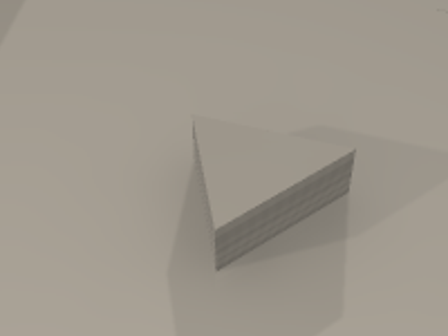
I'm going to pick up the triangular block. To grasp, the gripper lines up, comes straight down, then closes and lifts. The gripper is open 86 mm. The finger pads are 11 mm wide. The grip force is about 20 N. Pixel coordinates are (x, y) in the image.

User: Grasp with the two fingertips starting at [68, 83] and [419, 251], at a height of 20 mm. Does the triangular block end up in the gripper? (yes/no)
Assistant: no
